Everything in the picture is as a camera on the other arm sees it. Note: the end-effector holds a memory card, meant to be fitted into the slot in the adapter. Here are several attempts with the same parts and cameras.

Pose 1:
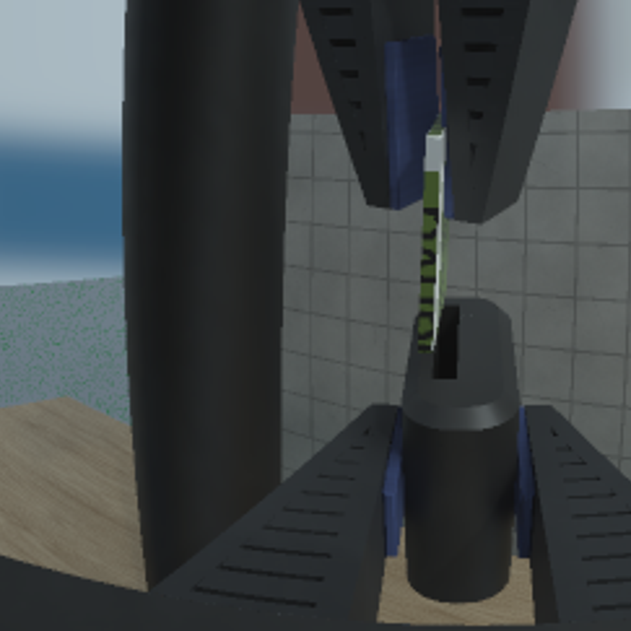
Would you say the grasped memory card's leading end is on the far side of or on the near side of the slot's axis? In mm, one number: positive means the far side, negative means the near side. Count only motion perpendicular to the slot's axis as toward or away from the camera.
0.8
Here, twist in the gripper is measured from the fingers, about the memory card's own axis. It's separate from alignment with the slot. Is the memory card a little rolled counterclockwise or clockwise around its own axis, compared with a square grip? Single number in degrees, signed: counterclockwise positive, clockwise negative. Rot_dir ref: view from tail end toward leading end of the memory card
26

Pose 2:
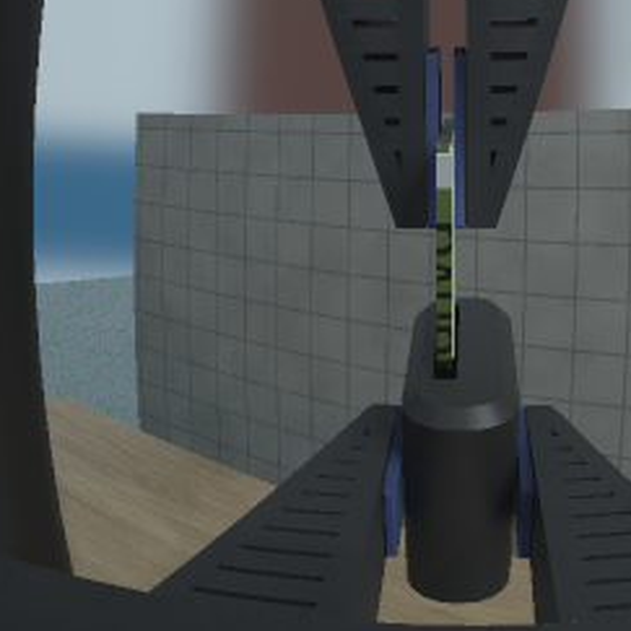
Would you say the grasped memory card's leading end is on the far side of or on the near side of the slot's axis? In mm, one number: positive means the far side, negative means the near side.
0.0
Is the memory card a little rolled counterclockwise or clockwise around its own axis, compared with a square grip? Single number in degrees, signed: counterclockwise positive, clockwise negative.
0

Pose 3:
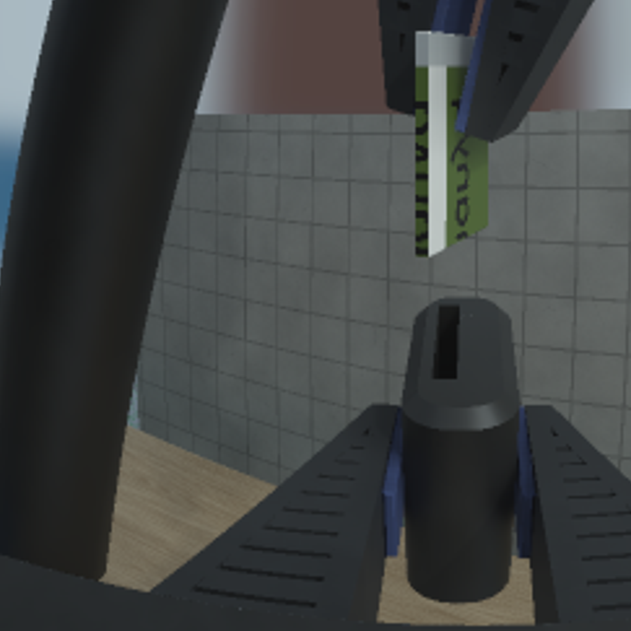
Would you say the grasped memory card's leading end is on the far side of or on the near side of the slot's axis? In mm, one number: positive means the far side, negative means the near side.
3.6
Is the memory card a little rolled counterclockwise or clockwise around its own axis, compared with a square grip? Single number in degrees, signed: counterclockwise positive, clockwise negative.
-2

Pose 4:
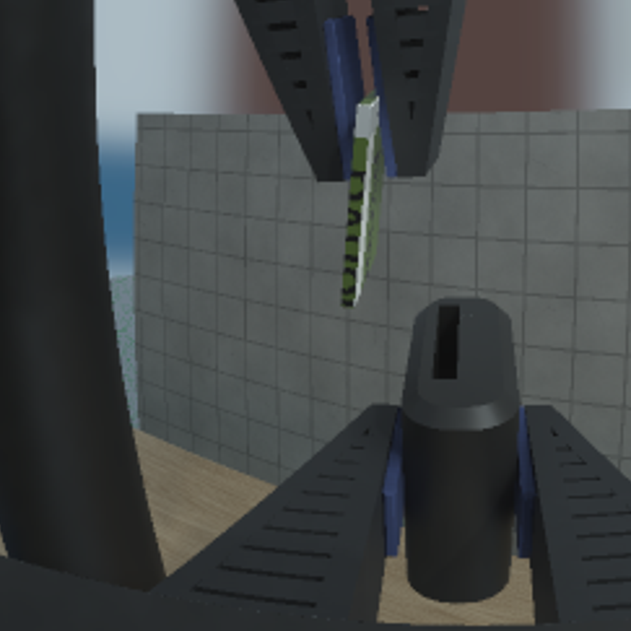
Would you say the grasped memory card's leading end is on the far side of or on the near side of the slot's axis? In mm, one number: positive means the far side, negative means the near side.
10.6
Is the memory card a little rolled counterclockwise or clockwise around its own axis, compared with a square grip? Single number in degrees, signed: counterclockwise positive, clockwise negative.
6

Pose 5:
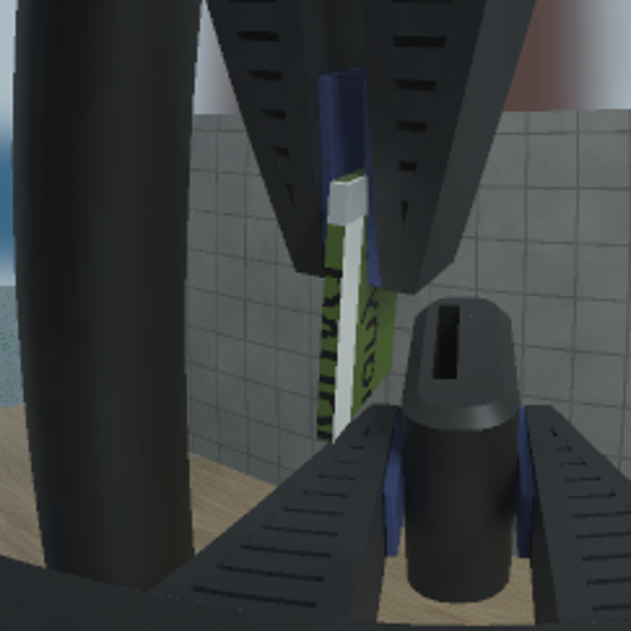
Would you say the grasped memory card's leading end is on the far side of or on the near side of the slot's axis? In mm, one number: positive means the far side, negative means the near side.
-21.1
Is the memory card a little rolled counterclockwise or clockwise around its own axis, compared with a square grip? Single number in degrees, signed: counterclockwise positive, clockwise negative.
11

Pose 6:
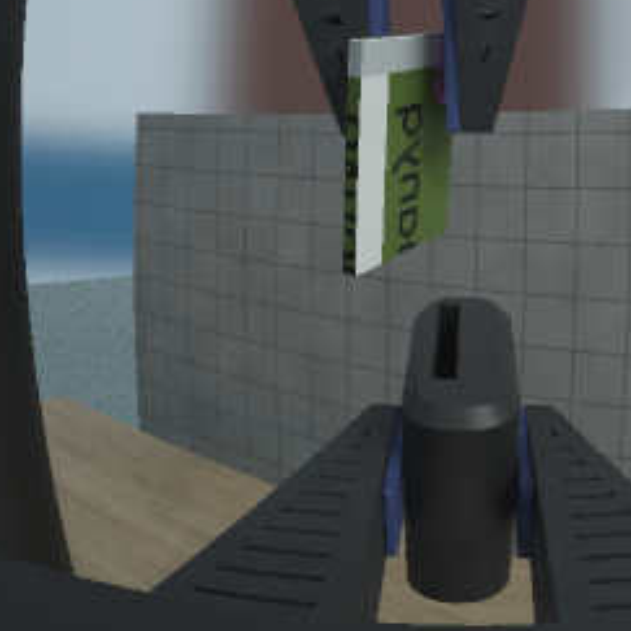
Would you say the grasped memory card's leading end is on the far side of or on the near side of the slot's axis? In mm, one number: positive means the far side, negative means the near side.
-3.0
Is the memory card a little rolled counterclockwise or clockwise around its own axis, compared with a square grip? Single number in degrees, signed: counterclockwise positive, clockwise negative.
-29

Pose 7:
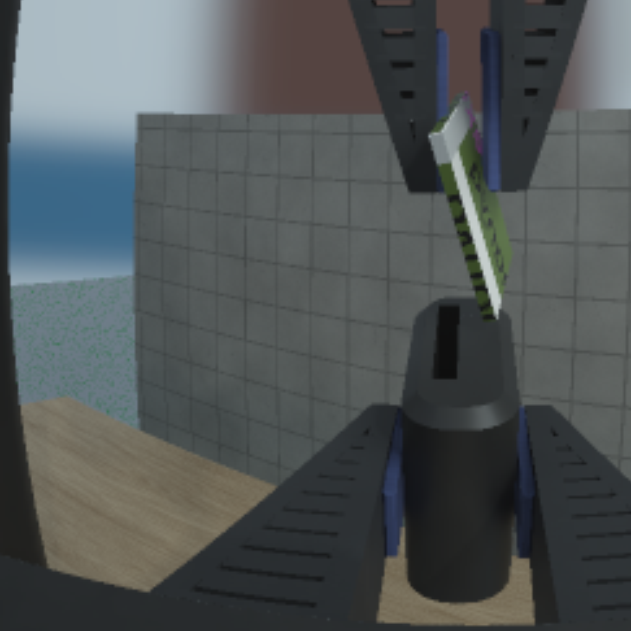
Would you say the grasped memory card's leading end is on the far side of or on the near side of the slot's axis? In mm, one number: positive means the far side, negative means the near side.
12.0
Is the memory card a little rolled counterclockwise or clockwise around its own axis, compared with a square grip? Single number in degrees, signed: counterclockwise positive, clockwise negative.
-14

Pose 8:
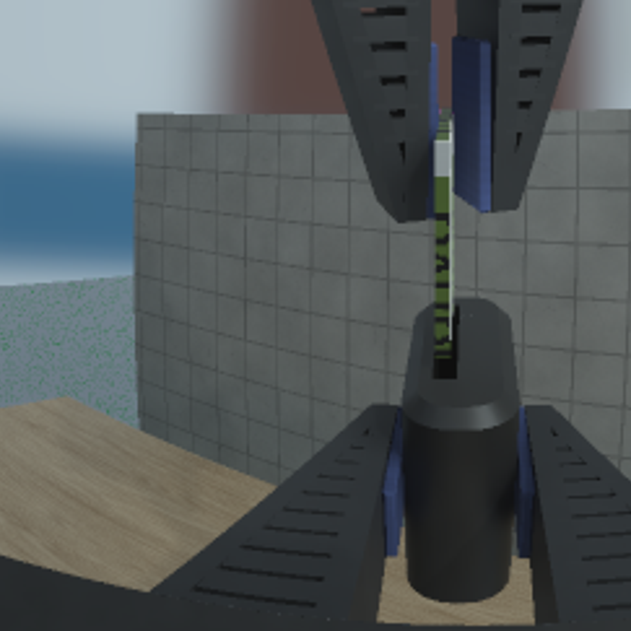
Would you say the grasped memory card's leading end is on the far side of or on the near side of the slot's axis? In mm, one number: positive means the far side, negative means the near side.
0.0
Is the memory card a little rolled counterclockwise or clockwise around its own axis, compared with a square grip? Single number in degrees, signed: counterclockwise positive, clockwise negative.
-21
